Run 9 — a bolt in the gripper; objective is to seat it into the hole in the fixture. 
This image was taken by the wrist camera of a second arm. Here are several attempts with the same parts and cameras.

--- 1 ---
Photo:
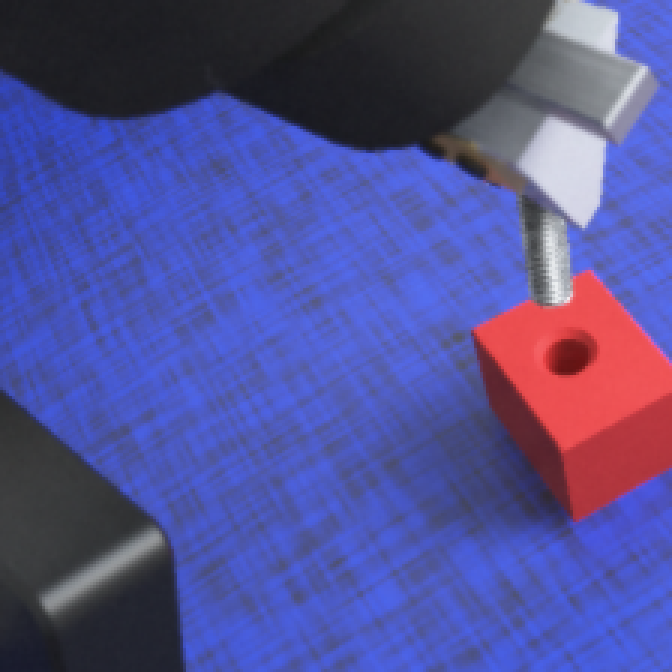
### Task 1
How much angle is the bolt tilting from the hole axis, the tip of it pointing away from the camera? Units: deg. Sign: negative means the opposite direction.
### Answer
-6
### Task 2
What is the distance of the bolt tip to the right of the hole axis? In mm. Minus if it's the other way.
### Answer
-1.3
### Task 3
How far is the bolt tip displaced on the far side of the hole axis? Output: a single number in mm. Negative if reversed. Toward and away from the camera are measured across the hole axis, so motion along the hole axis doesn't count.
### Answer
-1.2
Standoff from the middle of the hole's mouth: 22.7 mm

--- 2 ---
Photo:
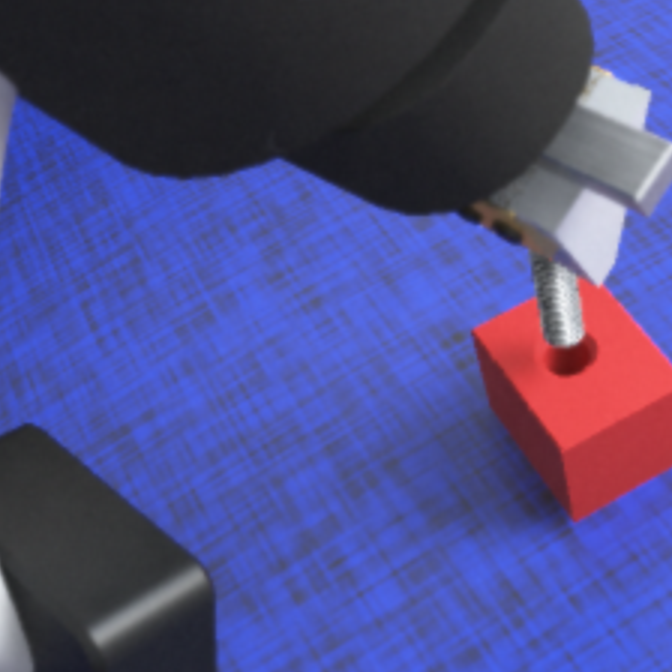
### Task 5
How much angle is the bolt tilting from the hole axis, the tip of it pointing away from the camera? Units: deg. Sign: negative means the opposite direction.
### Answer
0
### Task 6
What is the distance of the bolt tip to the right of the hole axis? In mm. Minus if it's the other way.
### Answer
0.0
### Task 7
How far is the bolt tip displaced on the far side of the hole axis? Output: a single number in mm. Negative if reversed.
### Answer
0.0
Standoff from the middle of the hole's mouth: 7.4 mm

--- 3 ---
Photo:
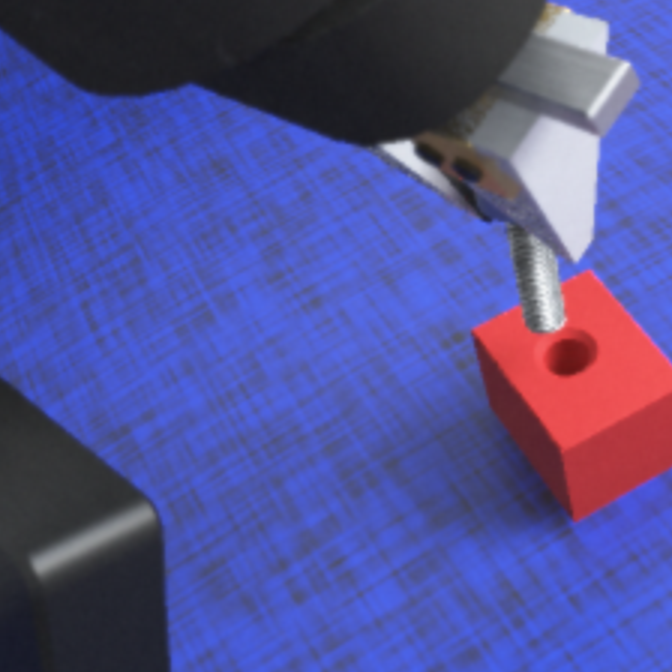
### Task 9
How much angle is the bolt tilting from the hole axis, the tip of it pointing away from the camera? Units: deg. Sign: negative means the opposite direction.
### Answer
-4
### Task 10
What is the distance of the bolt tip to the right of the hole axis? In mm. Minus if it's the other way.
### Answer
-3.6
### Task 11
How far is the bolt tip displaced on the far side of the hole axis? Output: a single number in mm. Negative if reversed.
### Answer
0.8
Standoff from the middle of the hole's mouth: 11.8 mm

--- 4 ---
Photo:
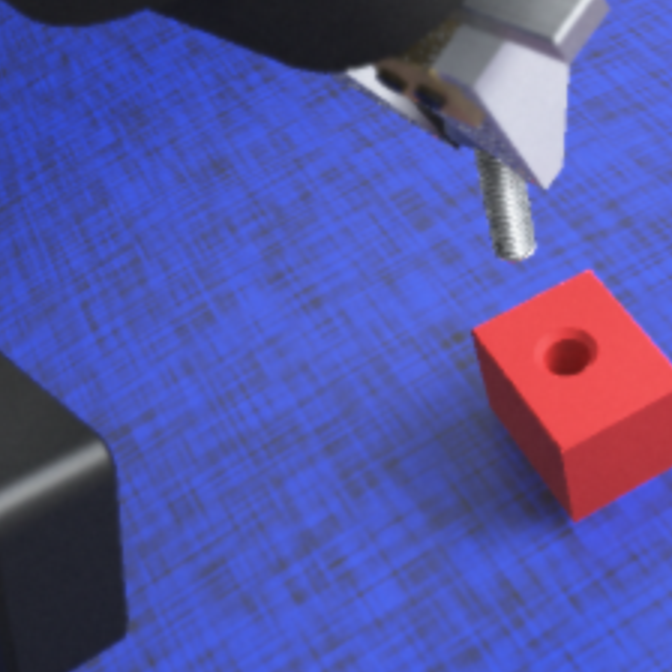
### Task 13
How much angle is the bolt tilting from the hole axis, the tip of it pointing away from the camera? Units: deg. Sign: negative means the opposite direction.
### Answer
0
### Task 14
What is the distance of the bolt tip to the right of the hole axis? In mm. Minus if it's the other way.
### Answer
-7.6
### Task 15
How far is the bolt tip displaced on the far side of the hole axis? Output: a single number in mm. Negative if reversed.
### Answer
10.9
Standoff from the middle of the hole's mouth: 27.0 mm

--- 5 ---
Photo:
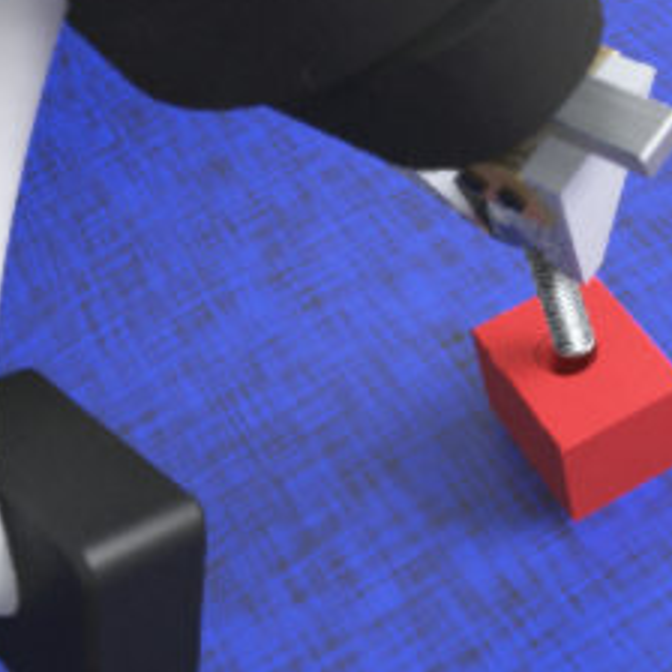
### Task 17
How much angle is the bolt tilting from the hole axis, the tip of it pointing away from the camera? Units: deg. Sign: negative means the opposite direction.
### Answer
-8
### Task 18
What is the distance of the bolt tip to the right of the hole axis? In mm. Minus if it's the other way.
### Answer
2.3
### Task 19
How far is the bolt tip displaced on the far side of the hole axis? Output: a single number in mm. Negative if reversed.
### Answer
0.4
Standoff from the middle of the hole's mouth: 2.5 mm

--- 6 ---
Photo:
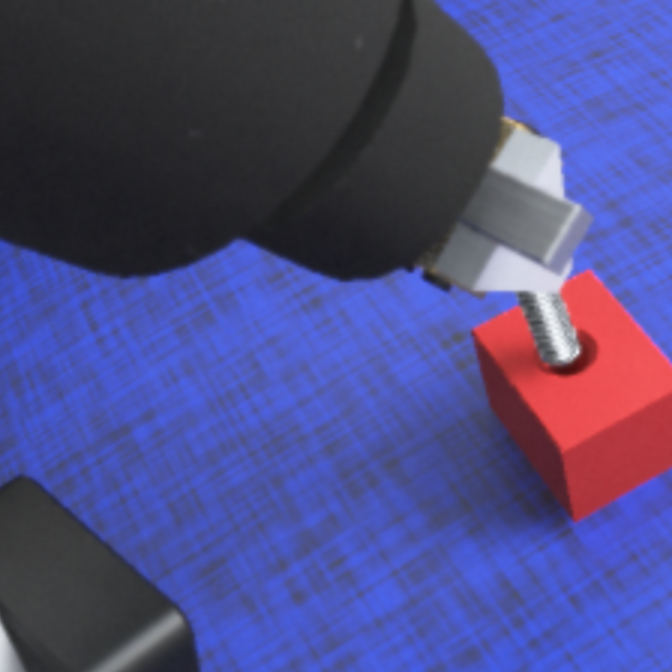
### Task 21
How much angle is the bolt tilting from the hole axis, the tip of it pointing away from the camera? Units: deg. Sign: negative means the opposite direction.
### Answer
-9
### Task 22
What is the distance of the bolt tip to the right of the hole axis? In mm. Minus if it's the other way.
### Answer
-1.3
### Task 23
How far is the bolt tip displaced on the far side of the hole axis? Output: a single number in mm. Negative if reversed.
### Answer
-1.3
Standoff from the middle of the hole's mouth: 2.0 mm

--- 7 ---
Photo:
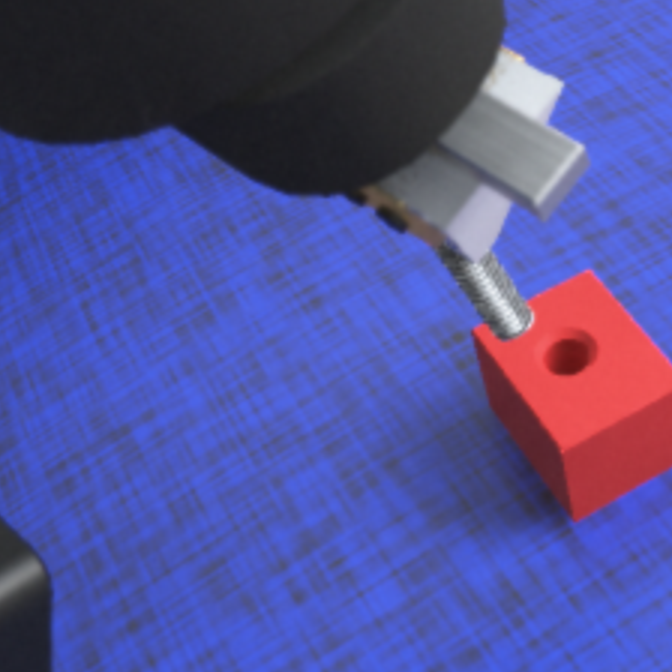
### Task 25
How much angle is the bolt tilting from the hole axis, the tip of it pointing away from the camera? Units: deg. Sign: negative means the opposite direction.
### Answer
-11
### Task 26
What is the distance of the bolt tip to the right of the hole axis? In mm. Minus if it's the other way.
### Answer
-10.4
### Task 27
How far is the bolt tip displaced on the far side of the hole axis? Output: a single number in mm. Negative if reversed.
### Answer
-10.7
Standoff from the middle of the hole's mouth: 25.3 mm

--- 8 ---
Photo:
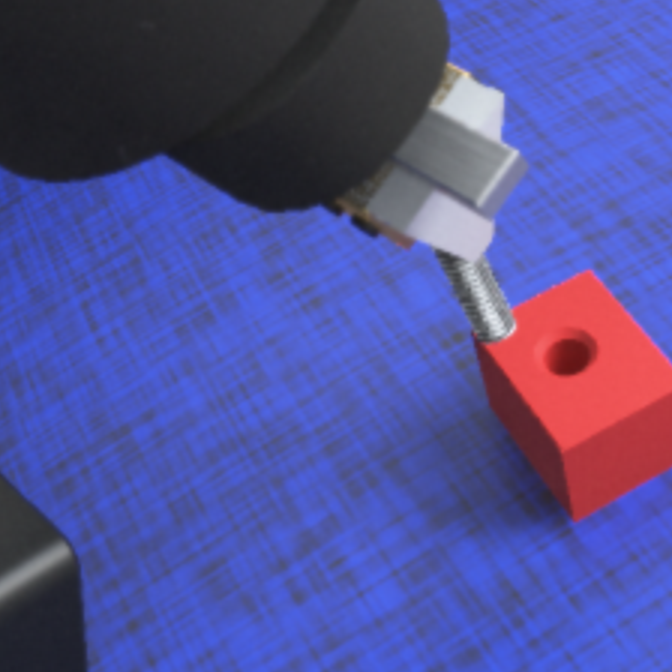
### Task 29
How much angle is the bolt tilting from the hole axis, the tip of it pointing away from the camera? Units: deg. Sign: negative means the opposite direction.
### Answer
-16
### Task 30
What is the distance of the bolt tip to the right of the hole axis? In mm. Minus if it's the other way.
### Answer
-14.8
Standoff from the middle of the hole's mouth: 11.8 mm
